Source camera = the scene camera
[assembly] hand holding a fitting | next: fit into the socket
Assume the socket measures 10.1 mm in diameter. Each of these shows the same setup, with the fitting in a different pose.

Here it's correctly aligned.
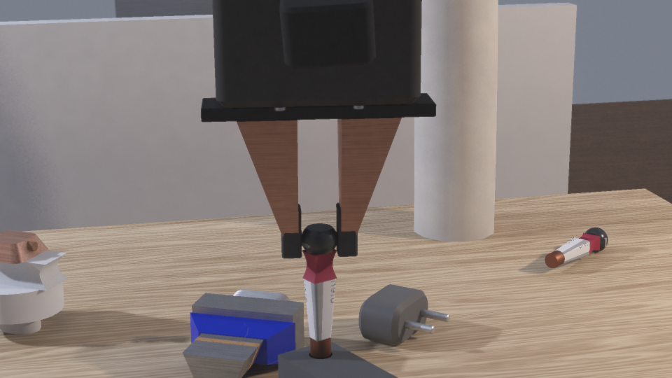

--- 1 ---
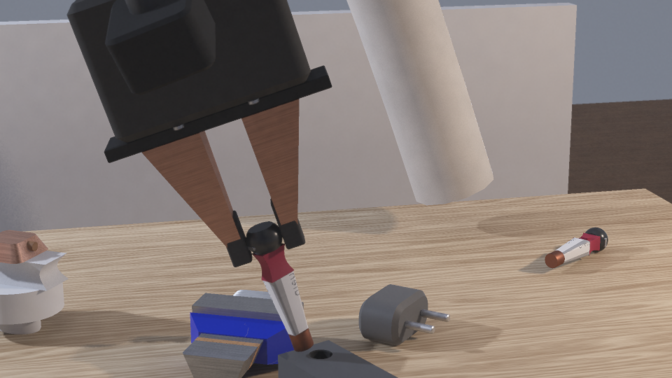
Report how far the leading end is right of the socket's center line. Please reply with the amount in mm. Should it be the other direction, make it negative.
-8
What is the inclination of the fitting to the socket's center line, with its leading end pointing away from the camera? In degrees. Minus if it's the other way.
1
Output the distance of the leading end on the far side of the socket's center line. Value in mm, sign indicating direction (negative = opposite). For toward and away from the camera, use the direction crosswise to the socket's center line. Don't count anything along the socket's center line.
-1
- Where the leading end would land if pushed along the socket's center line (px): [304, 355]

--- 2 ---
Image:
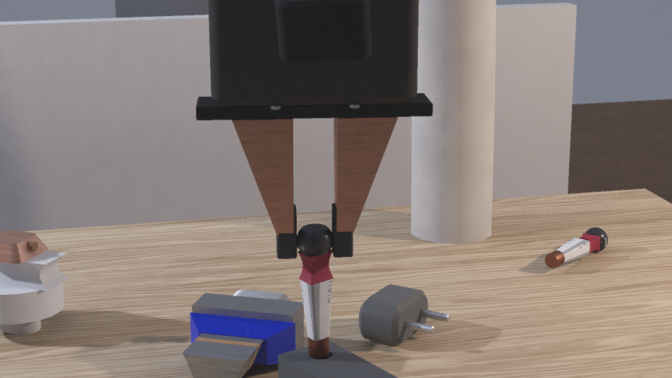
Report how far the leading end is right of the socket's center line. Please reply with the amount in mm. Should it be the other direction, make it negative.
-1
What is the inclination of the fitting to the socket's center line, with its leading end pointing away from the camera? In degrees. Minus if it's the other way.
3
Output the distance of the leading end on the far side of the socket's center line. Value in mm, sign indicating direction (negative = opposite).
-1
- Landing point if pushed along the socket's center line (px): [319, 355]

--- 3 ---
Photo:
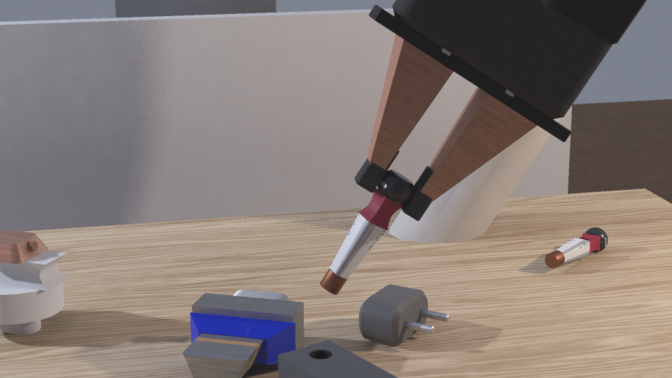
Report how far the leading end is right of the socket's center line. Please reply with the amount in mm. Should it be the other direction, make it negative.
4
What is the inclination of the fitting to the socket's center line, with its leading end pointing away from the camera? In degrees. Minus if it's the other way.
-5
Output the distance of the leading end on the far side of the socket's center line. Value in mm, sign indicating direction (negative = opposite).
0
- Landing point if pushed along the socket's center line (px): [329, 354]

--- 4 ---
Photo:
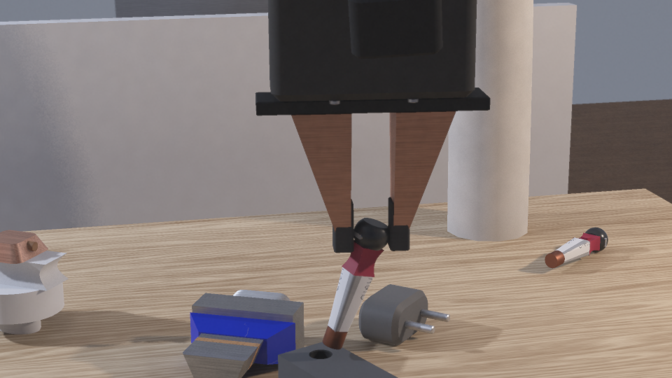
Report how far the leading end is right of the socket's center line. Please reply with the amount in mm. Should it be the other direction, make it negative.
5
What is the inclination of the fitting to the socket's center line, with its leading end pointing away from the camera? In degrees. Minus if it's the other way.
-2
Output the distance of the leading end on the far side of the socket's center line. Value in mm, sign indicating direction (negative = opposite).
-1
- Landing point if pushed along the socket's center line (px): [332, 355]

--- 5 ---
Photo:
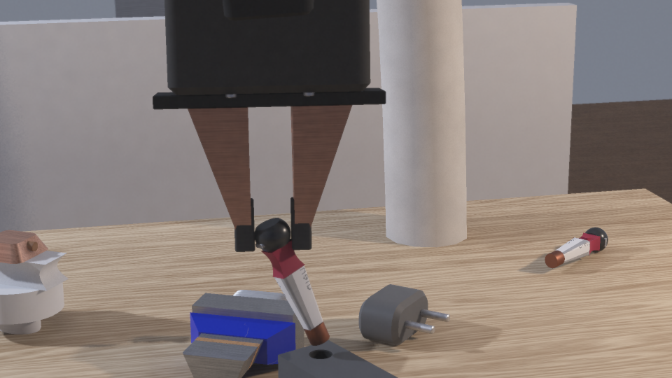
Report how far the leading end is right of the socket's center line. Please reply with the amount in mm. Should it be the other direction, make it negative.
0
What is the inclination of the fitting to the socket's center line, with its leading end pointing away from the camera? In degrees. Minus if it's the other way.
2
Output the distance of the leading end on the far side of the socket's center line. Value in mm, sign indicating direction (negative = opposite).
0
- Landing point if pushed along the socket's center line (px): [320, 354]

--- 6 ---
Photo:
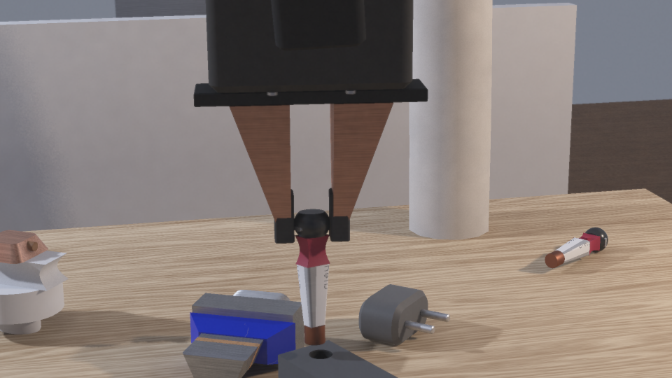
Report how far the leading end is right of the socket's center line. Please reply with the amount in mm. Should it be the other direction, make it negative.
-3
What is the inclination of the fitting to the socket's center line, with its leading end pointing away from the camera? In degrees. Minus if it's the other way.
-5
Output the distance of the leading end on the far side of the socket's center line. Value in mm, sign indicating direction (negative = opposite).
0
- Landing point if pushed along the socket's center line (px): [315, 354]

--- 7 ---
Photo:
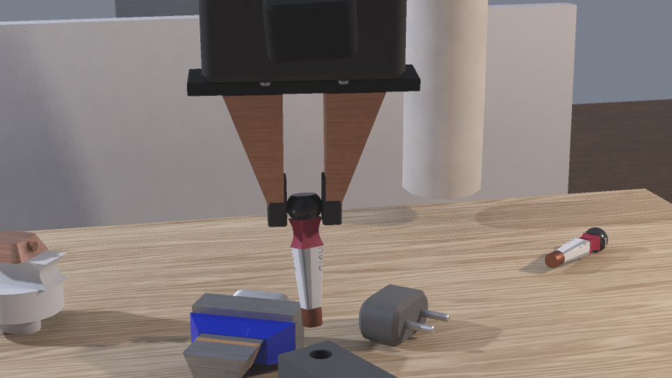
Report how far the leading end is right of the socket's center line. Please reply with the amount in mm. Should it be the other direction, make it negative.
-4
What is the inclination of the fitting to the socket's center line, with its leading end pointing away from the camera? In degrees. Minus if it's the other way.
-8
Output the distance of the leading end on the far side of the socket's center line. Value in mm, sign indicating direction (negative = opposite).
7
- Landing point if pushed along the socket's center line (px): [312, 348]
